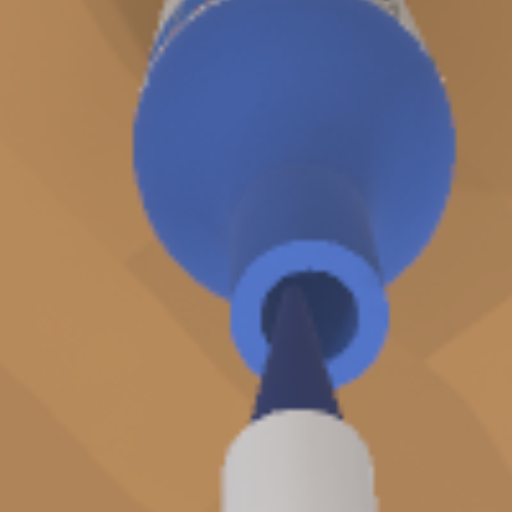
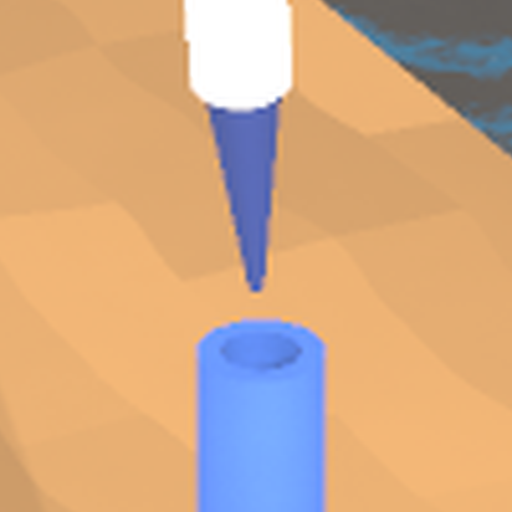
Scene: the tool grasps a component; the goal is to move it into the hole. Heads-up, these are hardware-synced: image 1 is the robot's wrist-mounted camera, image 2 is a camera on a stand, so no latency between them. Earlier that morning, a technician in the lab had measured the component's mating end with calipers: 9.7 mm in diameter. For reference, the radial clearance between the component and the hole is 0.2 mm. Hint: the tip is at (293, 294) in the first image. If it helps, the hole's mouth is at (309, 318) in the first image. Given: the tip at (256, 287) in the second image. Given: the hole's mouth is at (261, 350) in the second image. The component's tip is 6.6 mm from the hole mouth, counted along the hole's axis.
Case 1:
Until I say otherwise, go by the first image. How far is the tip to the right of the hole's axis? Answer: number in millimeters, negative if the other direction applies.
-1.4
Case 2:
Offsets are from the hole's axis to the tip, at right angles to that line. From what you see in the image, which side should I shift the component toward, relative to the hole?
The right
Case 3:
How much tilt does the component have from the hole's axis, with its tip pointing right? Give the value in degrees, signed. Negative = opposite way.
1.3
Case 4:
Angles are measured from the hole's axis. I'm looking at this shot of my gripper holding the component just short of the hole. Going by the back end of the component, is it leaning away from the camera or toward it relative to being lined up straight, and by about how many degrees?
Away from the camera, 9.5°
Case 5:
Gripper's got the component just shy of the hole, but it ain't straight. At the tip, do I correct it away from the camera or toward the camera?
Away
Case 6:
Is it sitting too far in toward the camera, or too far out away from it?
Too far in toward the camera
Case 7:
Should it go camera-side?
No.
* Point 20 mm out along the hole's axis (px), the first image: (315, 386)
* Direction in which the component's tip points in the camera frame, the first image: [-0.02, -0.58, 0.81]
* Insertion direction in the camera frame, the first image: [-0.03, -0.44, 0.90]
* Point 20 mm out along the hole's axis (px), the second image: (260, 211)
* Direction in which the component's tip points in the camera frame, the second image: [-0.02, 0.78, 0.62]
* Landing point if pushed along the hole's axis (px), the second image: (256, 332)
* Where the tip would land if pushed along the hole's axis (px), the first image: (291, 274)
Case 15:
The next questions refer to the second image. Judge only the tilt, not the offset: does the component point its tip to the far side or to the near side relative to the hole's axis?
Far side
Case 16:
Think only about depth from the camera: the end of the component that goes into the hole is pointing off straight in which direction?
Away from the camera
